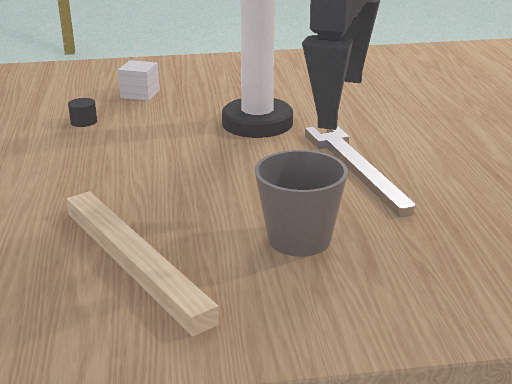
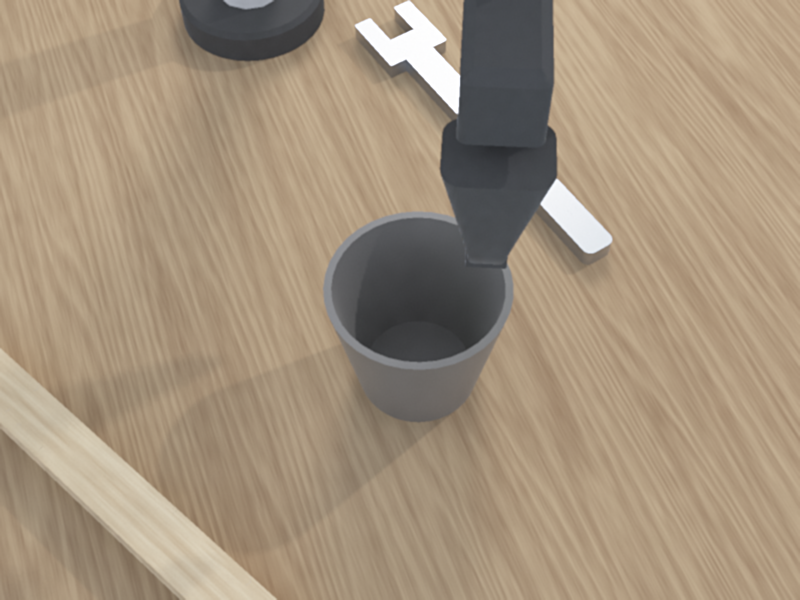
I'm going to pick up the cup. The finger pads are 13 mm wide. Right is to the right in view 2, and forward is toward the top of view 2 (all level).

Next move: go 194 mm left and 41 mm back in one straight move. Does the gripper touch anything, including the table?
No.
